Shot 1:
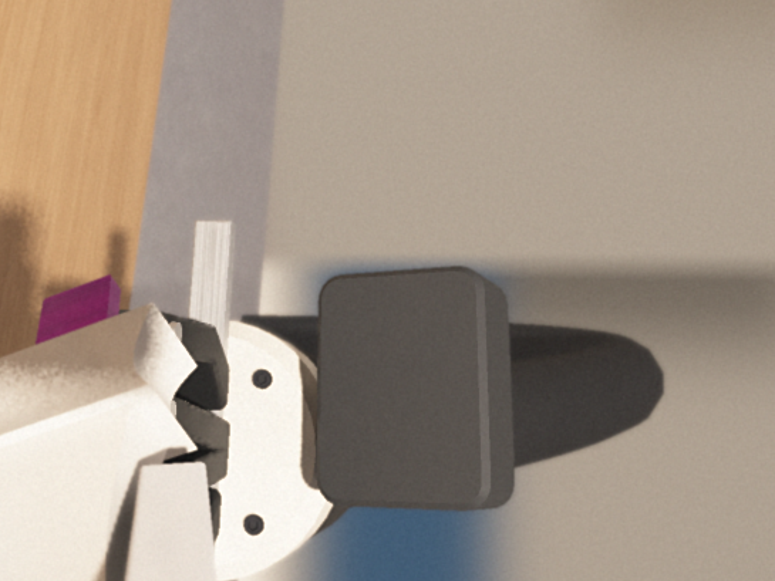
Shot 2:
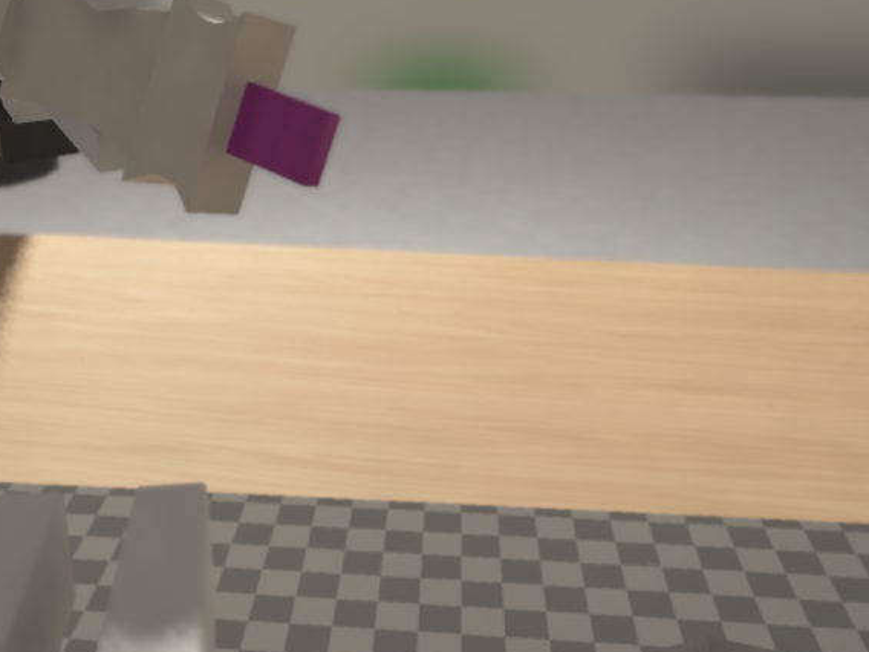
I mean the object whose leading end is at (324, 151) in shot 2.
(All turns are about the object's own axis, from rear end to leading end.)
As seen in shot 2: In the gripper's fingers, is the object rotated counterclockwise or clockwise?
clockwise
